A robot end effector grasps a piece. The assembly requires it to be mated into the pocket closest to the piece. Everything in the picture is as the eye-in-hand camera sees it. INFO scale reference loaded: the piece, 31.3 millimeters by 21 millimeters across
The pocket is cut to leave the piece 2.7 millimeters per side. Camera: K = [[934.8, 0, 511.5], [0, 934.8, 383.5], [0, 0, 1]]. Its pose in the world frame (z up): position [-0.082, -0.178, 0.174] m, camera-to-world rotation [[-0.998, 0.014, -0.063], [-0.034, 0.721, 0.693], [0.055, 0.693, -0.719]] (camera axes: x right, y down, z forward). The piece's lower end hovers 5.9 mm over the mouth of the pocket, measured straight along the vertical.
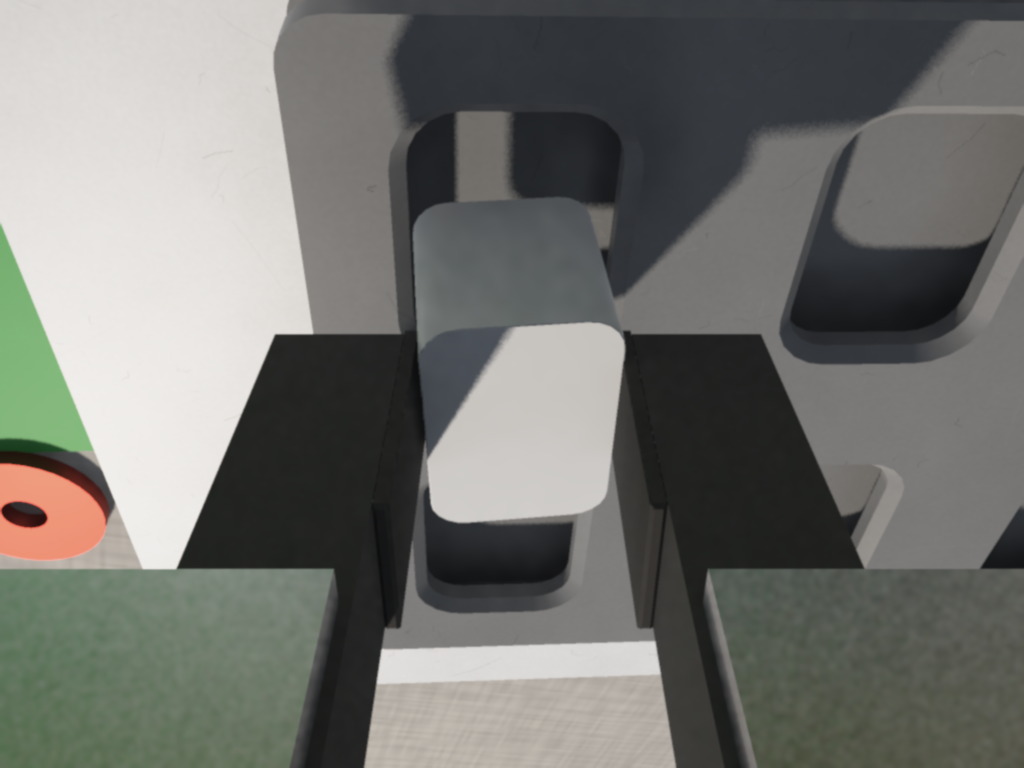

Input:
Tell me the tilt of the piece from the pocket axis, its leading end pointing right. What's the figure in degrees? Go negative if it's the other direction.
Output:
-2.5
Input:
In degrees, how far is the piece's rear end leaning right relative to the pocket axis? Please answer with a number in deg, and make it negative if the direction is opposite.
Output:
2.5
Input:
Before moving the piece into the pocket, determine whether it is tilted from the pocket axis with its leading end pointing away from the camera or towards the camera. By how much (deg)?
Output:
1.4 degrees towards
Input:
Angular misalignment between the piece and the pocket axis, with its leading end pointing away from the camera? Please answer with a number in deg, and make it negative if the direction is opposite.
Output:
-1.4
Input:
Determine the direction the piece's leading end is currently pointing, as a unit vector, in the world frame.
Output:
[0.05, -0.02, -1.00]
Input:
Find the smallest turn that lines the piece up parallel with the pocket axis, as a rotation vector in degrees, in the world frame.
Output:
[1, 3, 0]
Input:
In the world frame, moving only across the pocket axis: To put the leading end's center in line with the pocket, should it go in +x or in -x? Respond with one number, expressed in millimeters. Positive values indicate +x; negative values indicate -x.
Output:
-2
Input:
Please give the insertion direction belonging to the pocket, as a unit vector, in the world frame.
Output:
[0.00, 0.00, -1.00]
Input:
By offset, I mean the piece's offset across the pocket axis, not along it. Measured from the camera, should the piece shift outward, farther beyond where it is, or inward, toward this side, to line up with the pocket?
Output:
Inward
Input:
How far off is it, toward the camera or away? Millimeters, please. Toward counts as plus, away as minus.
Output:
-4 mm
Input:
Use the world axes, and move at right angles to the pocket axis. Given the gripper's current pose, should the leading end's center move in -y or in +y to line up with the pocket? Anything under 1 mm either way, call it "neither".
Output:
-y
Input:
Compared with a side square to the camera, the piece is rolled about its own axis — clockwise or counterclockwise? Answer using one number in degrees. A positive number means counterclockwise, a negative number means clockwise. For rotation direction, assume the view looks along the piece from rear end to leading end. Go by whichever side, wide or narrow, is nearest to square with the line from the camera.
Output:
-6.3
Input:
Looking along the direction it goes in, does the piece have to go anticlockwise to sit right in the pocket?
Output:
No
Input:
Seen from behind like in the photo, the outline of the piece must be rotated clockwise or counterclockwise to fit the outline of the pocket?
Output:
clockwise
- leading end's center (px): (502, 304)
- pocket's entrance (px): (513, 252)
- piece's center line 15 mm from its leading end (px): (515, 389)
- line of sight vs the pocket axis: 36.1 degrees
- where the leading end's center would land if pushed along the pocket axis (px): (500, 276)
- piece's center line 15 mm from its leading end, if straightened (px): (509, 387)
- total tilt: 2.9 degrees
